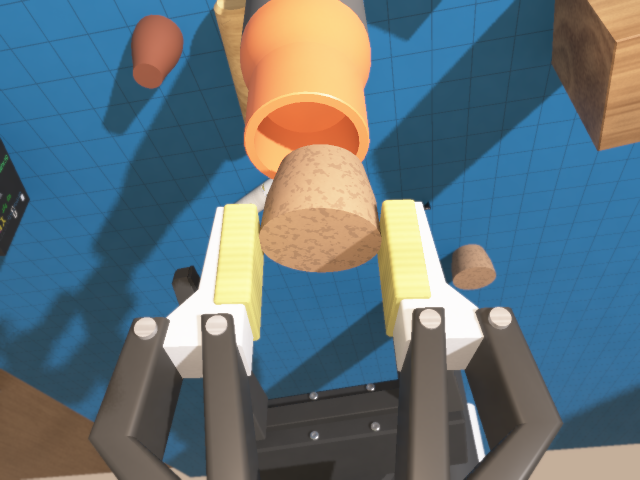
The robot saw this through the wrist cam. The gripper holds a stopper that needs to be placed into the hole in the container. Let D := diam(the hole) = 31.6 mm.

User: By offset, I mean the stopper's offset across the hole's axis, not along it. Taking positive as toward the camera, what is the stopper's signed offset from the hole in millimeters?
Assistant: -2 mm
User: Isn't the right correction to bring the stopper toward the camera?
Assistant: Yes
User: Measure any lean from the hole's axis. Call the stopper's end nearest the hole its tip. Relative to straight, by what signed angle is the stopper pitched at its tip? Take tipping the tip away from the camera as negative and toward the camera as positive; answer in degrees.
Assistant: +5°
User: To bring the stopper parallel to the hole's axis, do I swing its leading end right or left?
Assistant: Left
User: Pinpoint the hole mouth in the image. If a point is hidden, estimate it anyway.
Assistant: (306, 144)
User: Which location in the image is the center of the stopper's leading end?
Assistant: (321, 173)
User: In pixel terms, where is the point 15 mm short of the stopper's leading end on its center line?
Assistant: (320, 216)
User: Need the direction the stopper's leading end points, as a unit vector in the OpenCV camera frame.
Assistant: [0.01, -0.85, 0.53]
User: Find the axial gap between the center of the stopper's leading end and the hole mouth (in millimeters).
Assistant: 10
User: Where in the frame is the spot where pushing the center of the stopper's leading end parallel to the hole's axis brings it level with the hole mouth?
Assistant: (320, 149)
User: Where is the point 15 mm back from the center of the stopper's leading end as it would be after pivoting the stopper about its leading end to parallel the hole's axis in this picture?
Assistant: (322, 212)
